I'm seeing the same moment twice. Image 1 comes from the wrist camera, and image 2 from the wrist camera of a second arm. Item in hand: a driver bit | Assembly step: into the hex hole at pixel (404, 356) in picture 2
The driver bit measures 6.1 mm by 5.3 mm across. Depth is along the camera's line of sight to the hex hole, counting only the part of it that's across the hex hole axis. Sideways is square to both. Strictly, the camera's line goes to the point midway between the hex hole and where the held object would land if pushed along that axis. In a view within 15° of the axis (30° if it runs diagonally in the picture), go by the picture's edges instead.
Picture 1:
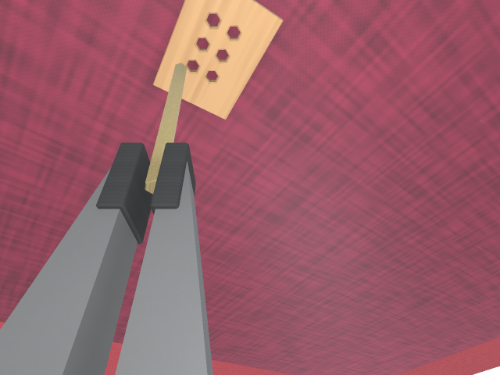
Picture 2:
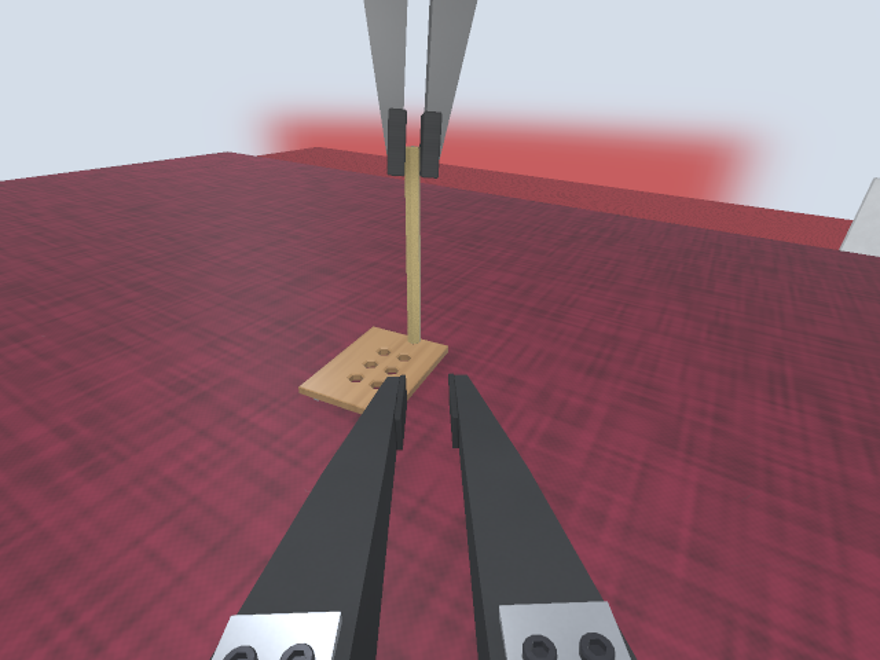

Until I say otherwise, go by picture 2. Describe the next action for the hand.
Swing the driver bit's tail end 3 deg closer to the camera, pivoting on its tip. Roll it 15 deg clockwise, as seen from its tail end. Move the driver bit 4.6 mm left and 2.3 mm farther from the camera. Then slide it straight in.
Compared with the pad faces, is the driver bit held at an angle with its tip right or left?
Right
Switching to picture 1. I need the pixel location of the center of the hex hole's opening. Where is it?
(192,66)
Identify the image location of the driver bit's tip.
(180,68)
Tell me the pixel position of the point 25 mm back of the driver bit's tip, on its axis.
(175,92)
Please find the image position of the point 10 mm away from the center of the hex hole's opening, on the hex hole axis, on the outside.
(191,73)
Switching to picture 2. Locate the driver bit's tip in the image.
(414,341)
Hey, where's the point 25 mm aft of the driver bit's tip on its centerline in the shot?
(413,289)
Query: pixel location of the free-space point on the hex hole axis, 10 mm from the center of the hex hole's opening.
(404,338)
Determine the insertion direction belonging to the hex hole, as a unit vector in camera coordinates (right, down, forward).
[-0.03, 0.87, 0.49]
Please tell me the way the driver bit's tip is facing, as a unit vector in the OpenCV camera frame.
[-0.02, 0.89, 0.45]
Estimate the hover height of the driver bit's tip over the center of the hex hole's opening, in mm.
9.7
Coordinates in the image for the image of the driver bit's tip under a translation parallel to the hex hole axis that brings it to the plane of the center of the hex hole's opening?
(414,359)
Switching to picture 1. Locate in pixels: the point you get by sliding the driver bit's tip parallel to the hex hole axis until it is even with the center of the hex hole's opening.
(182,61)
